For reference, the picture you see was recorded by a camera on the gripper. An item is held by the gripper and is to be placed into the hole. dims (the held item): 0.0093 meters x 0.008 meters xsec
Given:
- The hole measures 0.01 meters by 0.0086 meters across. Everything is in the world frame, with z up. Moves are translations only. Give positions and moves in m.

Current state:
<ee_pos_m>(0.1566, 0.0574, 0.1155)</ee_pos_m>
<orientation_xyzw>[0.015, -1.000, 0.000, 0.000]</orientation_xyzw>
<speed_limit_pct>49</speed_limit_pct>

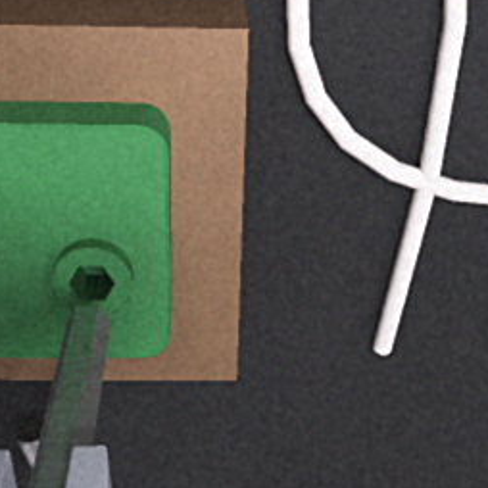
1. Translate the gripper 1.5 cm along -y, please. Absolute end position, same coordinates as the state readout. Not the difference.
(0.1566, 0.0424, 0.1155)
